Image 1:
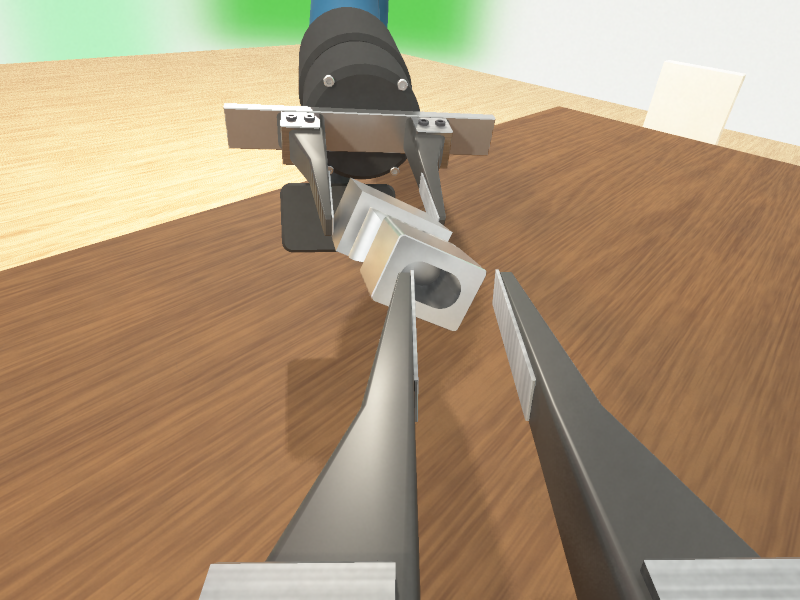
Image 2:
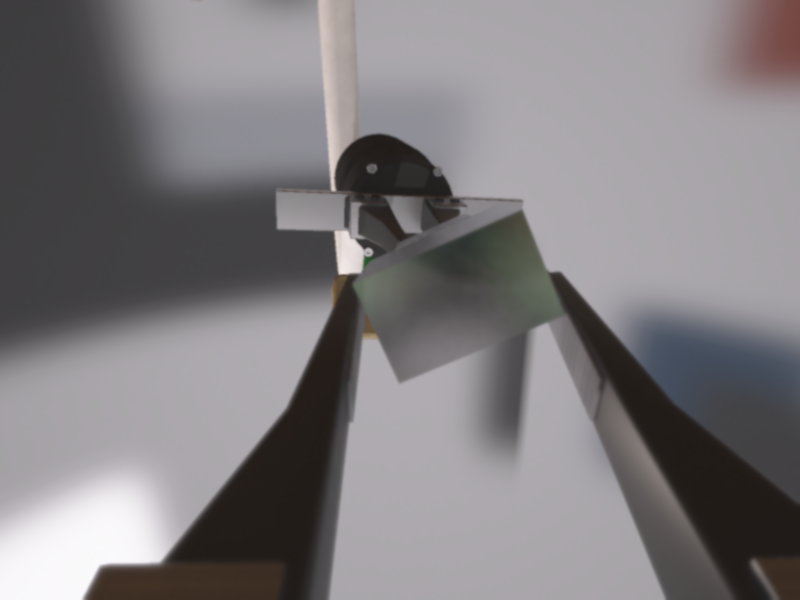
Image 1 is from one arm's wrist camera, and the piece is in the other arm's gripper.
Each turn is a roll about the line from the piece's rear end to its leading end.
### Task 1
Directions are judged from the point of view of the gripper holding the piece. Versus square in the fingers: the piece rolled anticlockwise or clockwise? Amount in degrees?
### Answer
Anticlockwise, 24°

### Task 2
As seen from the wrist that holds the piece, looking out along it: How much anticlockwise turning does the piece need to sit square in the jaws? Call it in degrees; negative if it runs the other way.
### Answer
-24
